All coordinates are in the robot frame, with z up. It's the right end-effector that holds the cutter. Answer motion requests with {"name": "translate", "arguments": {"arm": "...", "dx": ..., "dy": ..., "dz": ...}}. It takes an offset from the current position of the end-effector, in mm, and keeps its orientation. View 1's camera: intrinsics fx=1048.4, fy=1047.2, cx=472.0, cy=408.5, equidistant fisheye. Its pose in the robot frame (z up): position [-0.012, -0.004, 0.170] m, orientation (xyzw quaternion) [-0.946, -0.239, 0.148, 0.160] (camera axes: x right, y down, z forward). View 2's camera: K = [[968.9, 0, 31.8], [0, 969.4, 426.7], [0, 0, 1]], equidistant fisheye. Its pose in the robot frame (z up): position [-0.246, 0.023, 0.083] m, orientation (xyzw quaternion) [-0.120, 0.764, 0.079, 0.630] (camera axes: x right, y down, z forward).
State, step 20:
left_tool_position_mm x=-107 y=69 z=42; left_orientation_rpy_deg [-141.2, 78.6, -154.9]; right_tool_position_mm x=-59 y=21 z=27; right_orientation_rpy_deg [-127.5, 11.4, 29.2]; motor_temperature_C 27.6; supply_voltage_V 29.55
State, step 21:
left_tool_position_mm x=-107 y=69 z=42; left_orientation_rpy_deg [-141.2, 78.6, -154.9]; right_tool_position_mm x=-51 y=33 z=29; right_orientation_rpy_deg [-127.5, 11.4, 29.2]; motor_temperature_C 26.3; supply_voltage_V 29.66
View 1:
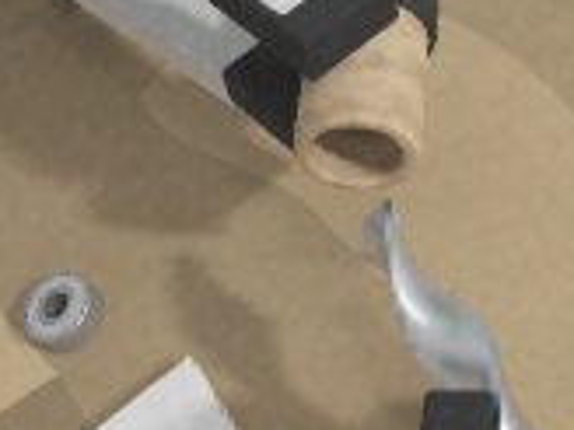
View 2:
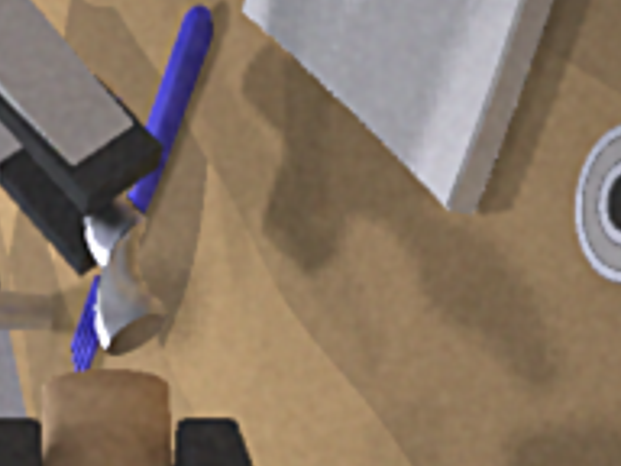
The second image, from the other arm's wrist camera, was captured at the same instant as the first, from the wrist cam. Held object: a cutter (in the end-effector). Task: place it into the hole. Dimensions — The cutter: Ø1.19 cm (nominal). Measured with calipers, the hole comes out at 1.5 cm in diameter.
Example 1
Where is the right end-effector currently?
x=-51 y=33 z=29
